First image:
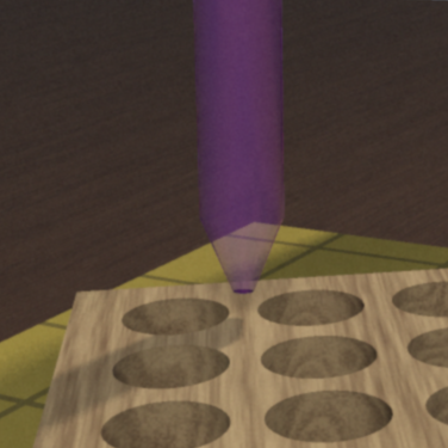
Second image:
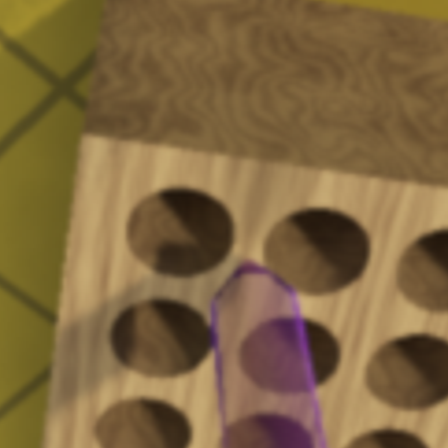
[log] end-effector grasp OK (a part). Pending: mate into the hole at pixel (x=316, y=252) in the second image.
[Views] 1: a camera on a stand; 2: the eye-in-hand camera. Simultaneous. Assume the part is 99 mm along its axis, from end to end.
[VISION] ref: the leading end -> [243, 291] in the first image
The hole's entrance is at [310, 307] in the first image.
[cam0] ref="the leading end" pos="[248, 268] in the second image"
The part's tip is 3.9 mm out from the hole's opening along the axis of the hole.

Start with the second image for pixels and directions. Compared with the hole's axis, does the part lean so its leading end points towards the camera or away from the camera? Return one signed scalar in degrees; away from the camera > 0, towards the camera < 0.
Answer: +4

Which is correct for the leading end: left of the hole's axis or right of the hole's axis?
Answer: Left

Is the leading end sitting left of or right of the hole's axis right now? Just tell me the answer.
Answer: Left

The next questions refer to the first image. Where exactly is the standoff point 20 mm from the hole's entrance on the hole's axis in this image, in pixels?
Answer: [304, 178]

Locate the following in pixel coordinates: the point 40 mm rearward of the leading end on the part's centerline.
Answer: [237, 16]

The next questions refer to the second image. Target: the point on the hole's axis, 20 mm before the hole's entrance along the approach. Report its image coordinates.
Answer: [324, 337]

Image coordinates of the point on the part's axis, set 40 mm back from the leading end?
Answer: [273, 441]

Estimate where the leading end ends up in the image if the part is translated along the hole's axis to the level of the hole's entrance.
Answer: [248, 253]

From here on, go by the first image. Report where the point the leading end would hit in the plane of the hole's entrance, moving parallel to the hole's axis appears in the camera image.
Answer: [245, 315]
